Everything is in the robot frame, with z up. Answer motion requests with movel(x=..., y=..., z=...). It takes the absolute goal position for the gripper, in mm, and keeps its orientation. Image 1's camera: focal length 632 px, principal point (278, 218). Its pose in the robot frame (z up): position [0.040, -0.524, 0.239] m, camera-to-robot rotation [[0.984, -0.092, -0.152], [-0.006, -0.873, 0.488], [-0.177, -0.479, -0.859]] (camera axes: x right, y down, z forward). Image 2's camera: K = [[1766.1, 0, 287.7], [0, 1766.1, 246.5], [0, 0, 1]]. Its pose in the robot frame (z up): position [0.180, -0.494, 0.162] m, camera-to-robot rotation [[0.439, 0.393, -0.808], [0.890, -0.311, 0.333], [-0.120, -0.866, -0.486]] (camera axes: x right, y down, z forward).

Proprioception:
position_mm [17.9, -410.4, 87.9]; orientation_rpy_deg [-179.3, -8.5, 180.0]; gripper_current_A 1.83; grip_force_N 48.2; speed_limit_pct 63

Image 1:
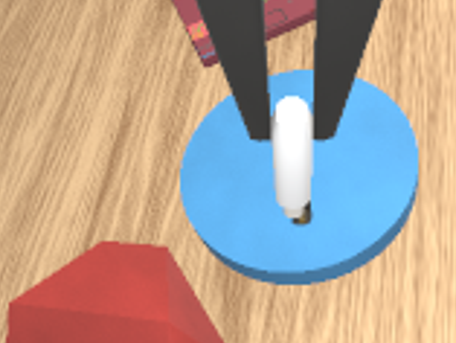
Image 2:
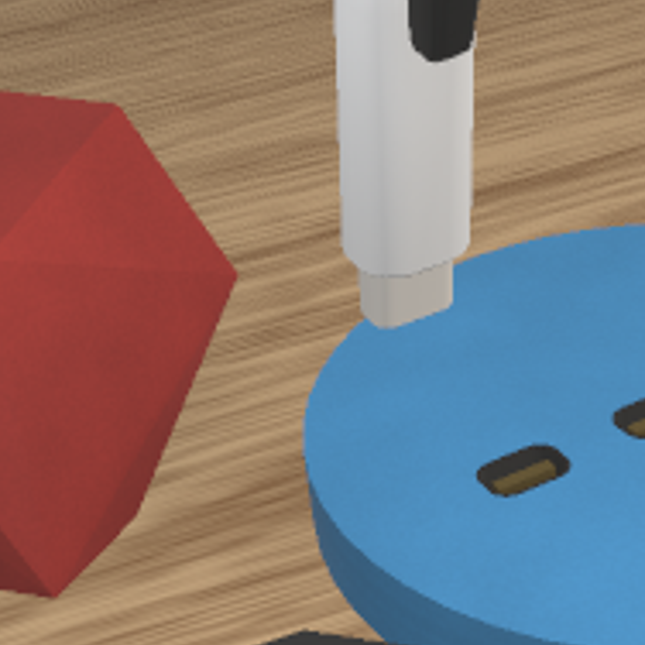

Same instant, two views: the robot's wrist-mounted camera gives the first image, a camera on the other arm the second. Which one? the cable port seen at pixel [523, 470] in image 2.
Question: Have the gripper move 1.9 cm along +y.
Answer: movel(x=17.9, y=-391.4, z=87.9)
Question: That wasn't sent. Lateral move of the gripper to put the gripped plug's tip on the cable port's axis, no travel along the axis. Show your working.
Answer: Now at [17.9, -410.4, 87.9]
Move by [-1.8, 16.2, 0.0]
x: 17.9 - 1.8 = 16.1
y: -410.4 + 16.2 = -394.2
z: 87.9 + 0.0 = 87.9
Answer: movel(x=16.1, y=-394.2, z=87.9)
